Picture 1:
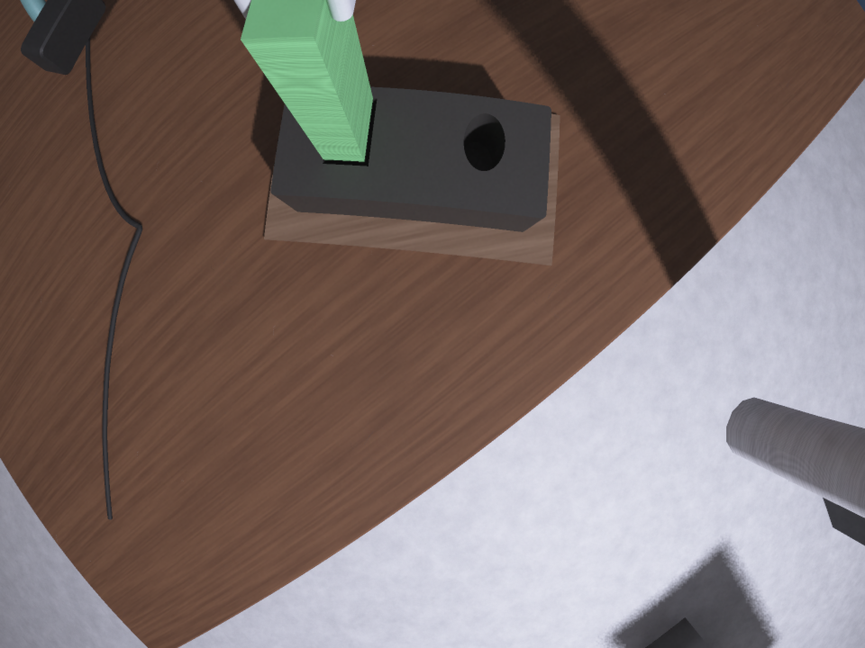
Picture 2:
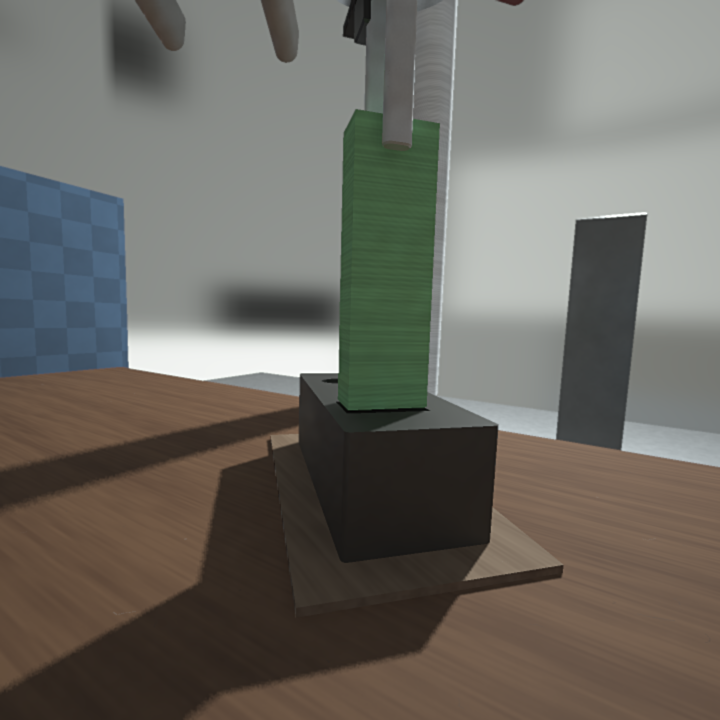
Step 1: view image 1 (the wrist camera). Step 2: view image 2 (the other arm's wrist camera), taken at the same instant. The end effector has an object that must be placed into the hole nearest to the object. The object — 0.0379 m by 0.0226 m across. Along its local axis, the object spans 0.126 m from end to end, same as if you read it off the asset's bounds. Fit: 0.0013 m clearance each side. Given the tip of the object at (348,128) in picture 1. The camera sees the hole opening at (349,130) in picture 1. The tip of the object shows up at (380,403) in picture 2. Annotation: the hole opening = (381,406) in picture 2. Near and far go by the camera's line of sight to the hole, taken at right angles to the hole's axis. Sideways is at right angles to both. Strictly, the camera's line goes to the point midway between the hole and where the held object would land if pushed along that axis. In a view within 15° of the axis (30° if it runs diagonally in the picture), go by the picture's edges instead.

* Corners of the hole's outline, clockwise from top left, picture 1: (332,96), (377,98), (368,166), (322,163)
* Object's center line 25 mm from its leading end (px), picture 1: (340,110)
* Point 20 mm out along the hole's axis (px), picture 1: (344,116)
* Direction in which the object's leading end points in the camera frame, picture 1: [-0.01, -0.04, 1.00]
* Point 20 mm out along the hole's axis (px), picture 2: (383,365)
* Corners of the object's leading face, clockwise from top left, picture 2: (337,399), (408,397), (426,407), (348,410)
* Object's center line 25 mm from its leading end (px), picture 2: (382,351)
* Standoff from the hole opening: 0.002 m
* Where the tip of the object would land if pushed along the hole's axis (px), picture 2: (380,406)
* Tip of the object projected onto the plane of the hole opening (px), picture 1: (348,129)
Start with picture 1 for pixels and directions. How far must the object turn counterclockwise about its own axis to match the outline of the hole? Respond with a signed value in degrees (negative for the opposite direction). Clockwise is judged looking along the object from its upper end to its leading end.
0
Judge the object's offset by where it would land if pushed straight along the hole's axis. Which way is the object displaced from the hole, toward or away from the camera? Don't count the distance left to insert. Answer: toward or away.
away
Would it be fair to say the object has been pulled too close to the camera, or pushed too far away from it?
pushed
